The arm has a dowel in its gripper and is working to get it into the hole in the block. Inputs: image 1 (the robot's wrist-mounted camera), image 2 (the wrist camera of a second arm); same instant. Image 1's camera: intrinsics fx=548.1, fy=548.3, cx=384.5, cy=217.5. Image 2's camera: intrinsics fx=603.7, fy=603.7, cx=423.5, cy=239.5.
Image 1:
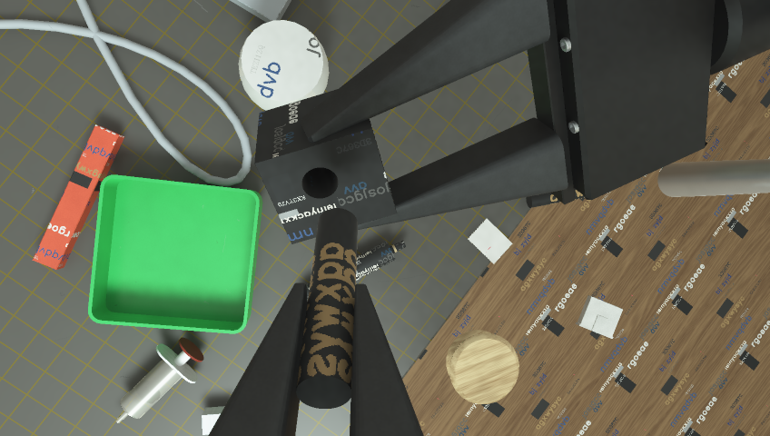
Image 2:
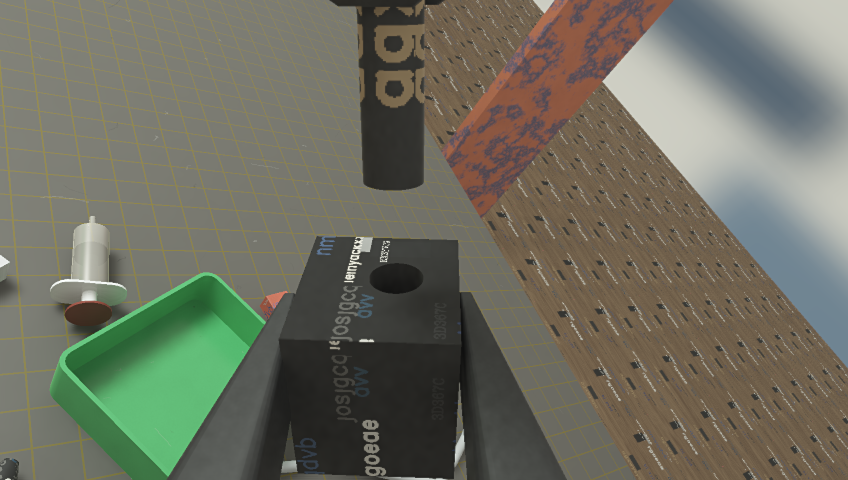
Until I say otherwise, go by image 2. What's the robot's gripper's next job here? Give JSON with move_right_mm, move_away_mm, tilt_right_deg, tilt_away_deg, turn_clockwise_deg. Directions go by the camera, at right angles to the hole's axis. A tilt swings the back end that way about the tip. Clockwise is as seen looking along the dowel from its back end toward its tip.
{"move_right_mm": 0.3, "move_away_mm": 4.5, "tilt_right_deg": 0, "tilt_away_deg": -8, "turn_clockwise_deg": 0}
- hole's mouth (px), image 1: (320,183)
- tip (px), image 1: (337,224)
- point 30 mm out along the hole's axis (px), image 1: (324,233)
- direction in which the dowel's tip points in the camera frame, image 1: [-0.02, -0.62, 0.79]
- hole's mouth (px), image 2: (396,277)
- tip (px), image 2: (393,181)
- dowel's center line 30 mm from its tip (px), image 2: (391,27)
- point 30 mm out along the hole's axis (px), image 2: (394,159)
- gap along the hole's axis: 27.1 mm
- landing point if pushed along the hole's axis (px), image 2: (395,288)
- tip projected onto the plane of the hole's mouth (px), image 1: (332,179)
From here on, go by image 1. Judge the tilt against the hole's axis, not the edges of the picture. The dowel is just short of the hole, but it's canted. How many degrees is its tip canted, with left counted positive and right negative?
-7°
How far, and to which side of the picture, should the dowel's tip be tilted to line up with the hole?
7° to the left
